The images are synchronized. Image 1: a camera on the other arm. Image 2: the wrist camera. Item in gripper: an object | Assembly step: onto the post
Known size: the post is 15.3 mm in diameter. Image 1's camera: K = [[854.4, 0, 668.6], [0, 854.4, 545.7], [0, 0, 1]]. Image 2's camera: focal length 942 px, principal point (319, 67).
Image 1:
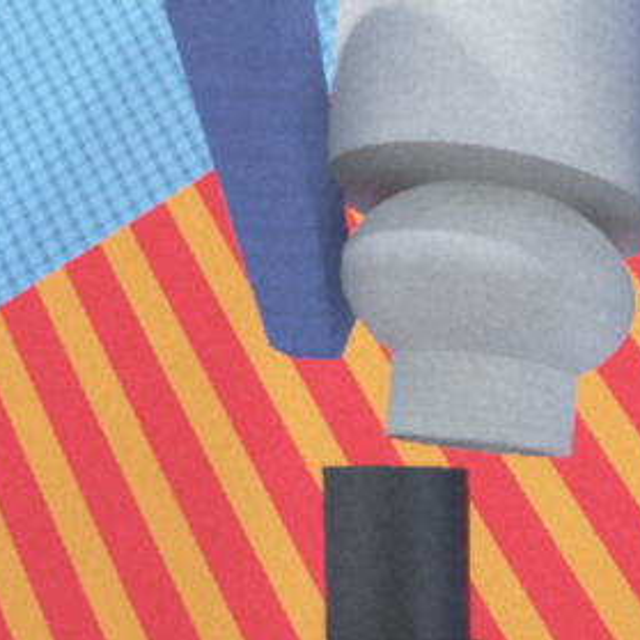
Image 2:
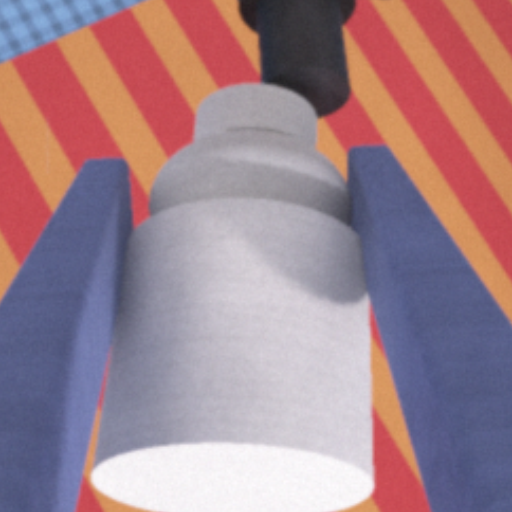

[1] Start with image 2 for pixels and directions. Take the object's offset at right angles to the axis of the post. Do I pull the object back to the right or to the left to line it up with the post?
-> right
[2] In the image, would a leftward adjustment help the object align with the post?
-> No
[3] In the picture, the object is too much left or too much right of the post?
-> Too much left
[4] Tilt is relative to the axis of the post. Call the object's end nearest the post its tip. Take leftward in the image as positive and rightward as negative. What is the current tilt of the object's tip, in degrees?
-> -5.6°
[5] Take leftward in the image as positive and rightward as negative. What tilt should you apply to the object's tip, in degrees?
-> 5.6°
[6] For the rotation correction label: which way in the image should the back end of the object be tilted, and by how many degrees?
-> Right, 5.6°
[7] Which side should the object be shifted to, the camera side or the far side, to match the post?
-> The camera side, 2.4 mm.
